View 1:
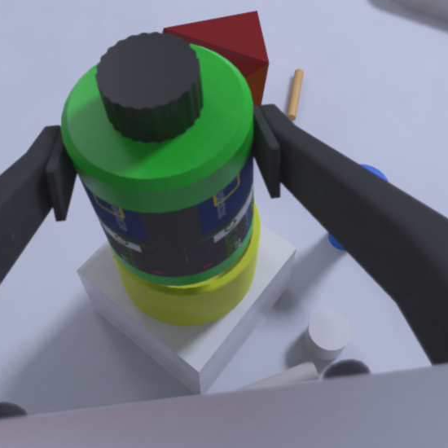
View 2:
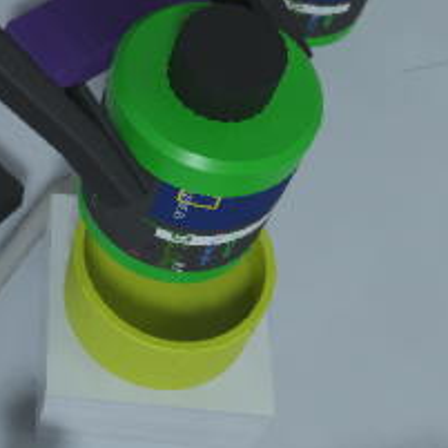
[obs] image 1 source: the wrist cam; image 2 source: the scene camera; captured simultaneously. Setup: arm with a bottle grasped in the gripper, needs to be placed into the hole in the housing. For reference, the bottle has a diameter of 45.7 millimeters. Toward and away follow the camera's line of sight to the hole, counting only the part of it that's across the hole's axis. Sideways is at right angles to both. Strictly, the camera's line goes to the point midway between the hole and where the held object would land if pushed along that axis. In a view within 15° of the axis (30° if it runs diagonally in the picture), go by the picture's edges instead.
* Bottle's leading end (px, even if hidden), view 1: (180, 219)
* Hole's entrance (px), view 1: (184, 223)
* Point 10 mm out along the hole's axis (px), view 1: (183, 208)
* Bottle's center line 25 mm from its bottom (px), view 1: (170, 175)
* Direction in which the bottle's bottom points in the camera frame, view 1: [0.08, 0.57, 0.82]
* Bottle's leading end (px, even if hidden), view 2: (166, 203)
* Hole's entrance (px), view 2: (174, 254)
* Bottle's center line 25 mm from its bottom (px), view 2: (187, 152)
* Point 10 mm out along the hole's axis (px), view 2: (180, 238)
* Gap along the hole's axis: 16.2 mm
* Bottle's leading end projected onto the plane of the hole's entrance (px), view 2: (156, 231)
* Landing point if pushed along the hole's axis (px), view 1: (183, 243)
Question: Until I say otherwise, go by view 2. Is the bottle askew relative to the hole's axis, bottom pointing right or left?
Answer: Left
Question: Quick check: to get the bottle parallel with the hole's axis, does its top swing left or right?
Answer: Left
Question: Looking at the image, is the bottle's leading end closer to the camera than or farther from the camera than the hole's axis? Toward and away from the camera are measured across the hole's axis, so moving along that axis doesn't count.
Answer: Farther
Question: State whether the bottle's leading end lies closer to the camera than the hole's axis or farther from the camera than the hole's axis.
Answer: Farther
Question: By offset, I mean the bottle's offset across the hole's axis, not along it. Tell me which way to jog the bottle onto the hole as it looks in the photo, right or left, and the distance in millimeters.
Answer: Right, 6.4 millimeters
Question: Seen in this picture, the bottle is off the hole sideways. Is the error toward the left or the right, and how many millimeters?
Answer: Toward the left, 6.4 mm
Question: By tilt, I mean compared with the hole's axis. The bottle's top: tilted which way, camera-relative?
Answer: Away from the camera.
